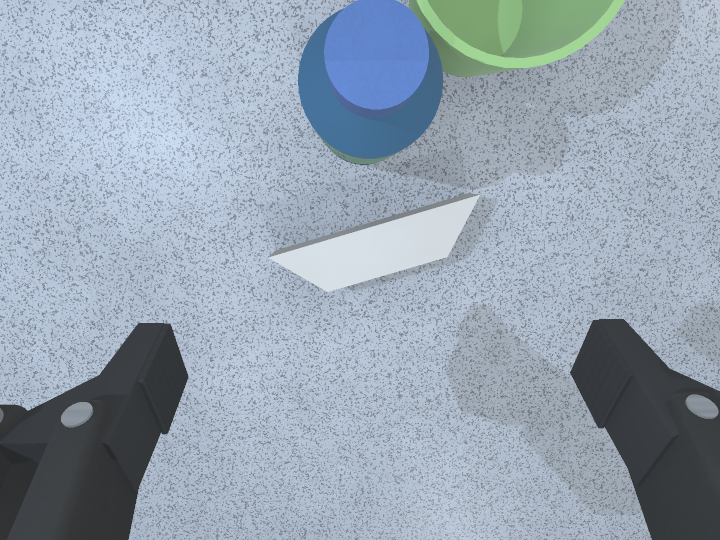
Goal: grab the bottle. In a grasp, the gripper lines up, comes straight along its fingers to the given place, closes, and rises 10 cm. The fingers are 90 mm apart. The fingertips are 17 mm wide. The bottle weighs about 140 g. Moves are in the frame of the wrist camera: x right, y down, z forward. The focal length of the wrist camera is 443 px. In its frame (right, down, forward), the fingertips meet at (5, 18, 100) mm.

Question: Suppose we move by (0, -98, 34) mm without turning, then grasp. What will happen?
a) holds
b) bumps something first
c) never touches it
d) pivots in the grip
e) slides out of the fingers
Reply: a

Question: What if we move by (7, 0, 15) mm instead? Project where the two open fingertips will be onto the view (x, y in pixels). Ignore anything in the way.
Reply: (230, 340) and (576, 336)

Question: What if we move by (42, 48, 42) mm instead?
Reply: (367, 479) and (647, 474)

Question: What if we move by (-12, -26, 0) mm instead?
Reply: (127, 234) and (528, 232)
